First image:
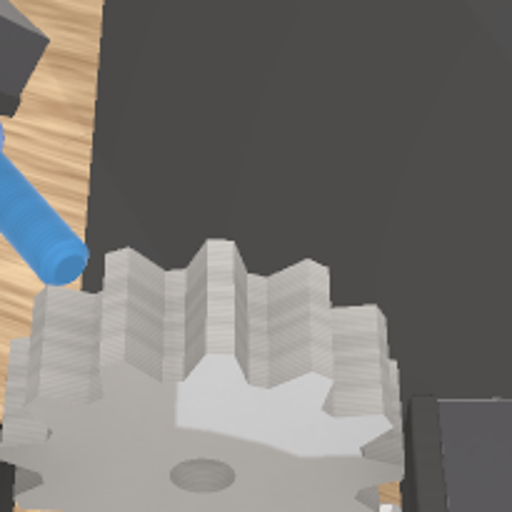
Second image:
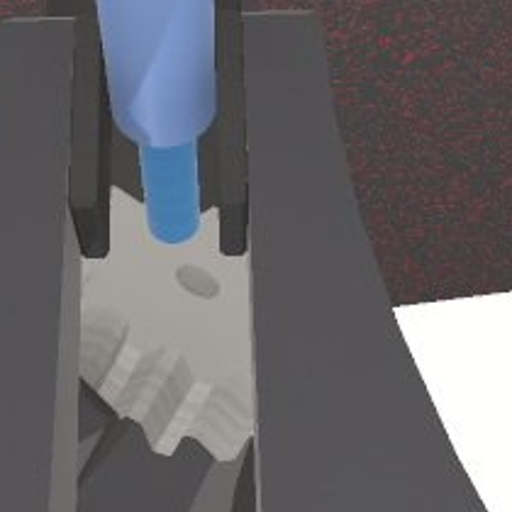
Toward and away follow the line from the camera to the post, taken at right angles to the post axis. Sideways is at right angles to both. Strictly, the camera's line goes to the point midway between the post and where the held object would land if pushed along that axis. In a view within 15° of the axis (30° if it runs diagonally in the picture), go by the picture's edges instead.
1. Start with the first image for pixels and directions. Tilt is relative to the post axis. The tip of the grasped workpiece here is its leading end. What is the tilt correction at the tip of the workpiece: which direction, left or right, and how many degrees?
Left, 34°
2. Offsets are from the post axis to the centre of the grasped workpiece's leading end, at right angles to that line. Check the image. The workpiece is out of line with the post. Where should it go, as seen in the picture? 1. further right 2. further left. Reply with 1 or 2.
2
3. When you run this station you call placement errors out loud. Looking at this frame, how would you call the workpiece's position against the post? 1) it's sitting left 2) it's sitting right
2
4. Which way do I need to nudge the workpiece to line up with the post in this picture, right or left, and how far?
Left, 3.1 mm
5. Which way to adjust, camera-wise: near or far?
Near.
